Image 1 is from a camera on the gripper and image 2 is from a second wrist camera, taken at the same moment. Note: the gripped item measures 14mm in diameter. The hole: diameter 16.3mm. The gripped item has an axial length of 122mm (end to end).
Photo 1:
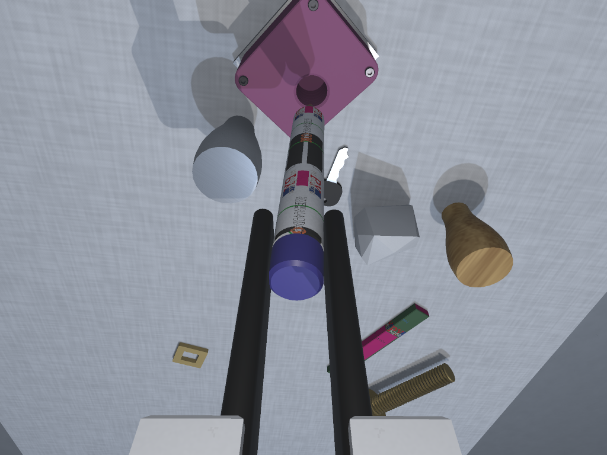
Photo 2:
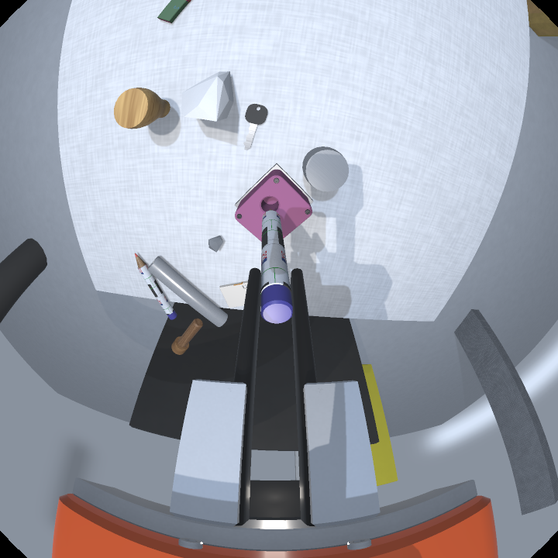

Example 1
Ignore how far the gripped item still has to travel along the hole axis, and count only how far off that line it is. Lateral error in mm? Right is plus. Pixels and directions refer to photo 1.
-1.2 mm

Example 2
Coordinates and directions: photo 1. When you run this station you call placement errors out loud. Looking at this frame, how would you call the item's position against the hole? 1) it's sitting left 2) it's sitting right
1

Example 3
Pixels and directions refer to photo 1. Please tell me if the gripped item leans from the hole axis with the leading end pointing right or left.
Right

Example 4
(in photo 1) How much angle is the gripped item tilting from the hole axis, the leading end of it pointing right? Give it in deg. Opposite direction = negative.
2.8

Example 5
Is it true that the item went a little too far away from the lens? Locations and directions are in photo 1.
Yes

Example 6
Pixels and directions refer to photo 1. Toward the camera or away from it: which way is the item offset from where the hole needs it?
Away
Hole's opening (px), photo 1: [311, 92]
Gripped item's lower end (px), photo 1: [310, 104]
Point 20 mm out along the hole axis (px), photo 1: [312, 106]
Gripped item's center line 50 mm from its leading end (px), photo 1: [306, 151]
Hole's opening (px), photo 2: [269, 205]
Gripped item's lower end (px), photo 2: [270, 209]
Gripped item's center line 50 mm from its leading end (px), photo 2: [272, 235]
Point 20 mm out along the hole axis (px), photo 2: [269, 213]
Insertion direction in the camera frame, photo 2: [0.00, -0.61, 0.79]
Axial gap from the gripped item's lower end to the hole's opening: 14.8 mm
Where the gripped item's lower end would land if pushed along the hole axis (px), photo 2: [271, 204]
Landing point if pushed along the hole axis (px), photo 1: [309, 94]

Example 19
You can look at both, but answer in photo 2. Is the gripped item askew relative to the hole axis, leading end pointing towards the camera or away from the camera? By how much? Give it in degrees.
Away, 0.3 degrees

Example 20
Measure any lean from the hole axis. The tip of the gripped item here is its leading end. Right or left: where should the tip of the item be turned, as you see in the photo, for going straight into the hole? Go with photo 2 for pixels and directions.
right

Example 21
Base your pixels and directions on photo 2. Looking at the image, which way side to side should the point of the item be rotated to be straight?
Right
